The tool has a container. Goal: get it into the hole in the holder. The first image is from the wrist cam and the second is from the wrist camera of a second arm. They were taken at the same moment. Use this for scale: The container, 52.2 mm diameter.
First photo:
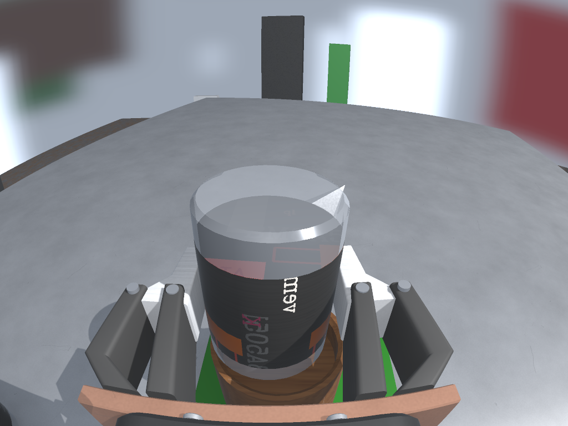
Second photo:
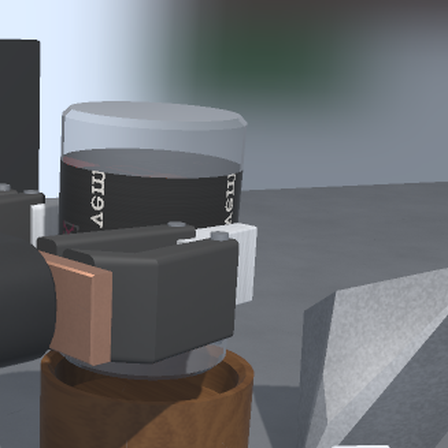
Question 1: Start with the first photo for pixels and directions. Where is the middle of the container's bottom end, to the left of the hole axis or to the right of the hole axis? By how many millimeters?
4.9 mm left

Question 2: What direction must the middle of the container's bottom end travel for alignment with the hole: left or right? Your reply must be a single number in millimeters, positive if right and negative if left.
4.9

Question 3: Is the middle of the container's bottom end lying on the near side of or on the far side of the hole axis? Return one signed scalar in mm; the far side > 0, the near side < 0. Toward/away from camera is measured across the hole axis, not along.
1.4

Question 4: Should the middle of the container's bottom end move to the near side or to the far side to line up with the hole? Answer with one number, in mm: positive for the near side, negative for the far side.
1.4

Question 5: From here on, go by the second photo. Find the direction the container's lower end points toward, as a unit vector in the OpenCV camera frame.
[-0.05, 0.94, 0.33]

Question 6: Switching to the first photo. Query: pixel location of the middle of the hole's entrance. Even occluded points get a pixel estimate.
(278, 340)

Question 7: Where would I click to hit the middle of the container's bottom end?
(268, 334)

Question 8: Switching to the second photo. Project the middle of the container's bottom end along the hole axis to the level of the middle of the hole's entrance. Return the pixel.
(139, 360)

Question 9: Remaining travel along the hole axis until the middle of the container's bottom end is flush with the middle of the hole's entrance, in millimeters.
3.0 mm

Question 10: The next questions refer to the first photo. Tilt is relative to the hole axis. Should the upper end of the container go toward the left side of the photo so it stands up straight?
Yes

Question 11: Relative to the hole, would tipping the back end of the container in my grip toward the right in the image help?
No

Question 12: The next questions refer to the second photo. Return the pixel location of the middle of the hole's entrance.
(146, 365)

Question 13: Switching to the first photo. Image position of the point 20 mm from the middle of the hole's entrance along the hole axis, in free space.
(278, 311)

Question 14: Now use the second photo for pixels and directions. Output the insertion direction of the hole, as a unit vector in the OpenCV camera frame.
[-0.03, 0.95, 0.31]

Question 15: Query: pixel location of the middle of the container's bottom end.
(139, 351)

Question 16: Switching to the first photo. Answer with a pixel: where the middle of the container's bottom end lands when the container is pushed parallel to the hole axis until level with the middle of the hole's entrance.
(268, 337)

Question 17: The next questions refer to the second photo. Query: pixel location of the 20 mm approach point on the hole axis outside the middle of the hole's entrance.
(149, 302)

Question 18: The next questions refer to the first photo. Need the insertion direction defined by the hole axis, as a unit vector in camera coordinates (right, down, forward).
[-0.01, 0.87, 0.50]

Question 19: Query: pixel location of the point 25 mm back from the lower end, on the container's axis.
(268, 296)
